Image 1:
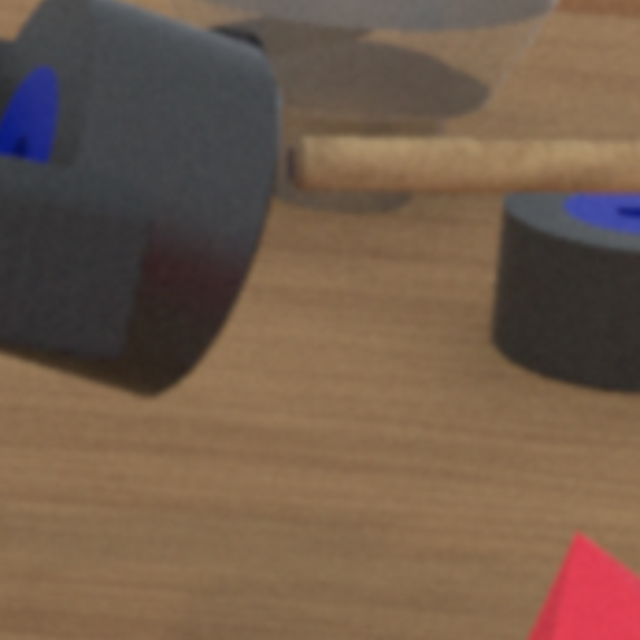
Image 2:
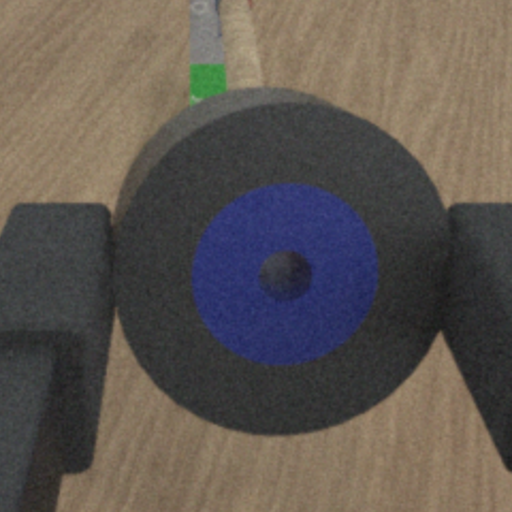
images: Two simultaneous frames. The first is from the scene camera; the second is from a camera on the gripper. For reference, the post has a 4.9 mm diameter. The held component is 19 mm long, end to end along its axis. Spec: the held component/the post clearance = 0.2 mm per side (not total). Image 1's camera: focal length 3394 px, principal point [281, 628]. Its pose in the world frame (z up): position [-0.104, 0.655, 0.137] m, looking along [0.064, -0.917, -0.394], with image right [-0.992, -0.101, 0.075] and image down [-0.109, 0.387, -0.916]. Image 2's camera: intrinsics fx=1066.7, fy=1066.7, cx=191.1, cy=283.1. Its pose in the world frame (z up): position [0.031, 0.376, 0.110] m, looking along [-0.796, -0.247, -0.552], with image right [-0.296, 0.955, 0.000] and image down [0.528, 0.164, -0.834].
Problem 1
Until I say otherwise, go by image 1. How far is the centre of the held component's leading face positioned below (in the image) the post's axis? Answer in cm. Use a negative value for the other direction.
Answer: 0.58
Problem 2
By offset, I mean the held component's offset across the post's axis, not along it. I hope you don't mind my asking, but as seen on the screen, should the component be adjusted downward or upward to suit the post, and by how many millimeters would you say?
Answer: Upward, 5.8 mm
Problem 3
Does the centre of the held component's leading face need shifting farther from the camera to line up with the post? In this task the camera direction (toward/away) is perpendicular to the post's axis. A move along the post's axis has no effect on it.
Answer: No
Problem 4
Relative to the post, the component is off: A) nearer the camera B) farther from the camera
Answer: B
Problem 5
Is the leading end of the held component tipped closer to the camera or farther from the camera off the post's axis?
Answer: Farther
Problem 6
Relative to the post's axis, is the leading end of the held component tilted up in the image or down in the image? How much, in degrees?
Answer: Down, 17 degrees
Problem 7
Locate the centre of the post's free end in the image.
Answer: [290, 163]
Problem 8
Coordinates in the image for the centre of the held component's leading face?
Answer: [201, 224]
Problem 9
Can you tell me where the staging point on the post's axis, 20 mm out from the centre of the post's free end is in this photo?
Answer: [77, 160]
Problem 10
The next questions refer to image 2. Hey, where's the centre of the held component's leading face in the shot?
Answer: [259, 234]
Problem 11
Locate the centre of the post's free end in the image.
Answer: [255, 156]
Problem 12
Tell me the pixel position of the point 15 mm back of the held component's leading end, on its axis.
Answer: [279, 266]
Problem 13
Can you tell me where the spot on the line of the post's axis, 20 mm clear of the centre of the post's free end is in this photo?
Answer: [267, 244]
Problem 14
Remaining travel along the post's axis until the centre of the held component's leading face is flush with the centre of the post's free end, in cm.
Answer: 0.81 cm
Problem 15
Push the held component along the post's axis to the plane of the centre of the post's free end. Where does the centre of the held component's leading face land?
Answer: [255, 200]
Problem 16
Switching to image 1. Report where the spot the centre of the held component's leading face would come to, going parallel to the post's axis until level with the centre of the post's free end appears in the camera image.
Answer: [286, 225]
